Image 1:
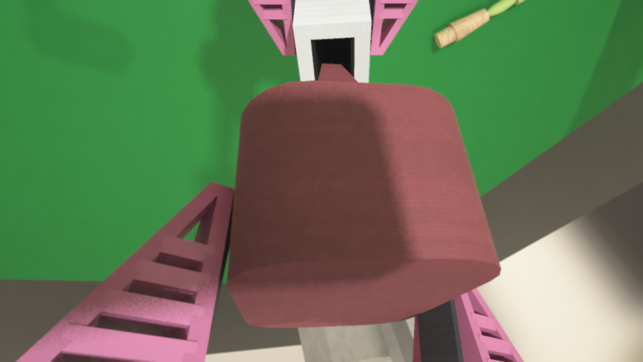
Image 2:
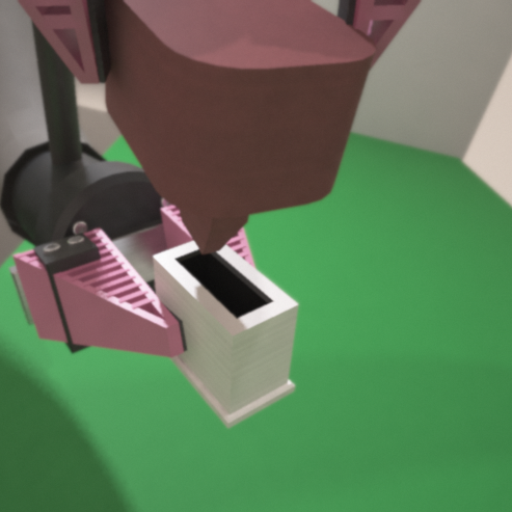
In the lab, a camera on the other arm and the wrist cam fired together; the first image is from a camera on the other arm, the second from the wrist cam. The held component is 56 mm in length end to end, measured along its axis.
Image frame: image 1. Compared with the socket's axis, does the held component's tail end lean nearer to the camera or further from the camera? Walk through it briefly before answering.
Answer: If it were straight, the held component would be seen about 39° from end-on
It's seen about 45° from end-on
Its tail end leans 45 - 39 = 6° further from the camera, so its tip points nearer to the camera
Answer: Further
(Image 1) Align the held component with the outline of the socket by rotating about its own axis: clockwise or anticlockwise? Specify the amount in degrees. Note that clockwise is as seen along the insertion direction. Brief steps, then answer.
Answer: Across its tip, its midline runs from [319, 83] to [337, 84]
Matched to the socket, that would run from [319, 85] to [337, 83]
So it's rolled about 10° clockwise
Answer: Anticlockwise, 10°
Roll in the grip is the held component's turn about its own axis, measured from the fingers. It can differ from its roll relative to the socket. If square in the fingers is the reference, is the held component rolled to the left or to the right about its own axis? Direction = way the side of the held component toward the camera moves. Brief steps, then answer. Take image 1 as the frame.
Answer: Across its tip, its midline runs from [319, 83] to [337, 84]
Square in the fingers, that would run from [320, 81] to [335, 87]
So it's rolled about 25° to the left
Answer: Left
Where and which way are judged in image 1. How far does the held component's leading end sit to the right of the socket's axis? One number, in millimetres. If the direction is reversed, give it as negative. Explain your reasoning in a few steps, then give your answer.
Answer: Tip at [328, 84], socket at [334, 83]
Gap along the axis ≈ 9.7 mm
Pushed straight in, it lands at [328, 61]
Its miss has a component of 6.3 px to the left
Scale that way ≈ 3.46 px/mm
Offset = 6.3 / 3.46 = 1.8 mm
Answer: -1.8
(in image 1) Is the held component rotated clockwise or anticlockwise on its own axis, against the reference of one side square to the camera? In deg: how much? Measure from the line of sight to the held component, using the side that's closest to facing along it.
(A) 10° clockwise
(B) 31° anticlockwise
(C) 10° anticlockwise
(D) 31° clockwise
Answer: A
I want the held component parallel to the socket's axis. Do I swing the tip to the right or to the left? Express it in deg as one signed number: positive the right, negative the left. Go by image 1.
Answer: 3
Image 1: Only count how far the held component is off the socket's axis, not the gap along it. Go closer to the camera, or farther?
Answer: Farther.
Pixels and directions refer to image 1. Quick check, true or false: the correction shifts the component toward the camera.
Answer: False
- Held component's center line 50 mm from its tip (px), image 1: [342, 273]
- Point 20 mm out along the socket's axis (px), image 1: [335, 132]
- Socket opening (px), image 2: [221, 278]
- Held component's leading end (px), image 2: [200, 236]
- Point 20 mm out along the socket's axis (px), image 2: [222, 213]
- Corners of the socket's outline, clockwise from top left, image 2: [178, 259], [207, 247], [268, 300], [237, 315]
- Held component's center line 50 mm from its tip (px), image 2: [224, 37]
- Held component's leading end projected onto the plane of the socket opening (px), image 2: [200, 266]
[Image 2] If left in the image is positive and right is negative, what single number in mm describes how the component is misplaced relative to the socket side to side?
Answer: +5.6 mm
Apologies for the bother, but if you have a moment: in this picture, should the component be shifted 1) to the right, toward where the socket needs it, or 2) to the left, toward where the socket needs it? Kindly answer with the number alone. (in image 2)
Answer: 1
